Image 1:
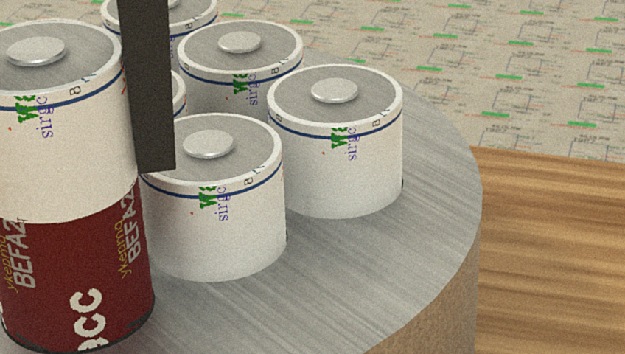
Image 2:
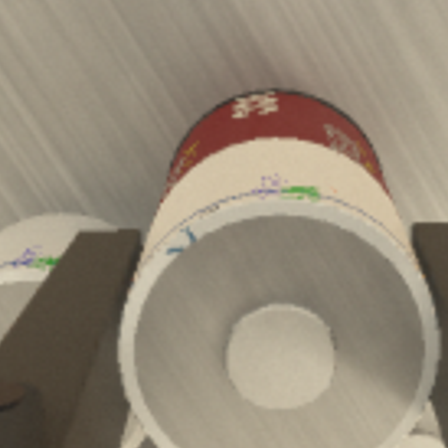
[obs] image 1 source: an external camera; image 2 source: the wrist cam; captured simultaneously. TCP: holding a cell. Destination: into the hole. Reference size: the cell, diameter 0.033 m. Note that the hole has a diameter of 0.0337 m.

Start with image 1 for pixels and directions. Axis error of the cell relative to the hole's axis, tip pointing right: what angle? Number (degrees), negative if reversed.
+0.1
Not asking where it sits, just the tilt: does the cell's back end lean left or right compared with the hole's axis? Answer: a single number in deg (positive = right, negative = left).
-0.1
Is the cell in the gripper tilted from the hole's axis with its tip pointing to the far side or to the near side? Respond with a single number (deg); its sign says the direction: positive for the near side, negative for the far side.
0.0
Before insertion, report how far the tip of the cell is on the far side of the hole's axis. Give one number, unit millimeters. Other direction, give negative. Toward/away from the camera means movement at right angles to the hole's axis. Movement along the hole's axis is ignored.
+0.2
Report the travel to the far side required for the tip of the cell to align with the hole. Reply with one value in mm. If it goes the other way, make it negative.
-0.2
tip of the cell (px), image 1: (78, 304)
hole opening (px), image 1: (78, 306)
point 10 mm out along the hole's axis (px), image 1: (72, 269)
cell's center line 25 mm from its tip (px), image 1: (62, 209)
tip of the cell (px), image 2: (276, 199)
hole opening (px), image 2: (276, 197)
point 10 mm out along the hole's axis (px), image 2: (276, 215)
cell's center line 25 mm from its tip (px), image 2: (277, 248)
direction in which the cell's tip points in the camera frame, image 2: [-0.08, -0.28, 0.96]
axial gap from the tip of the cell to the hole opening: 0.2 mm
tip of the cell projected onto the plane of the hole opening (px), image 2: (276, 198)
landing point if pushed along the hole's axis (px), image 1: (78, 305)
